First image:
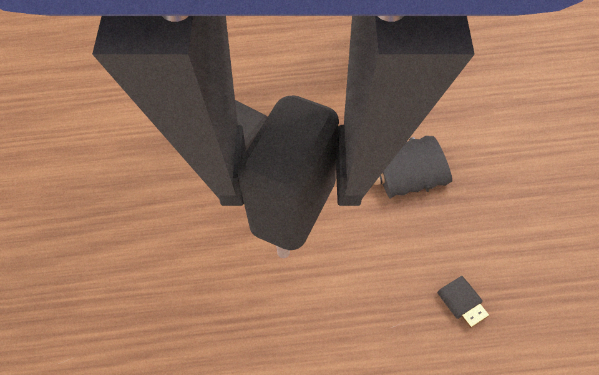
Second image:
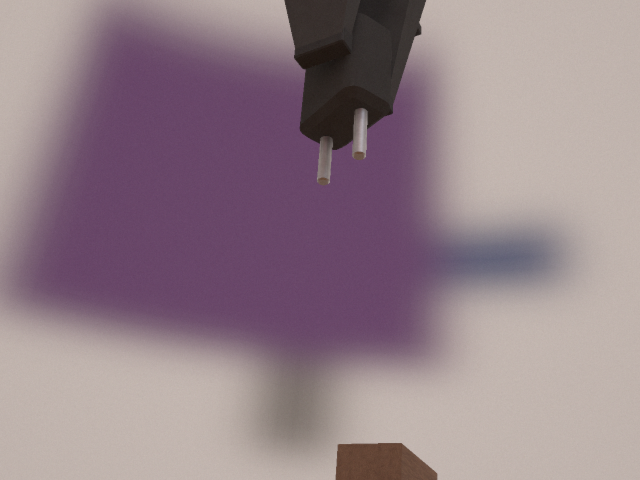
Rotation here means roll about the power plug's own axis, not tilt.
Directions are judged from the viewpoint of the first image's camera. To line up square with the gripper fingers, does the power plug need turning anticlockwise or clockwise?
anticlockwise
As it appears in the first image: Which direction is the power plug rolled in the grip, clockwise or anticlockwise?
clockwise
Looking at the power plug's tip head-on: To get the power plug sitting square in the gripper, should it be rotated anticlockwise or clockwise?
clockwise
